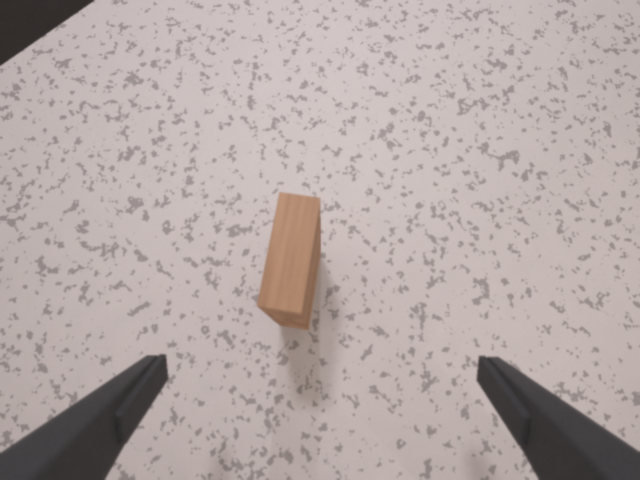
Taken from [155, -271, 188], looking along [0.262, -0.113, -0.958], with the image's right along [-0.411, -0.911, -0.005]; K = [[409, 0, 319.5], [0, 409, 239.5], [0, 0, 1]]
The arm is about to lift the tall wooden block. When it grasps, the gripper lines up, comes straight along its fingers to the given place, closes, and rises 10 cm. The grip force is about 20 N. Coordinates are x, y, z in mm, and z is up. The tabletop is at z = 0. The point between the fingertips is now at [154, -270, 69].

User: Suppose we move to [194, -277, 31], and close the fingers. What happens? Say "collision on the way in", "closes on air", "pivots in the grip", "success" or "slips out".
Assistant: success

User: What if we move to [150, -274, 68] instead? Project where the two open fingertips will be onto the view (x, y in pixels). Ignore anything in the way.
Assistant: [186, 374] and [494, 376]

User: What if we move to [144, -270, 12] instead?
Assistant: [226, 386] and [437, 387]

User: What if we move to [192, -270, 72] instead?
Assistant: [122, 242] and [414, 243]

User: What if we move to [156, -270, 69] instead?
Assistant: [165, 359] and [472, 360]

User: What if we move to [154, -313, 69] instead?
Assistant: [309, 302] and [605, 303]
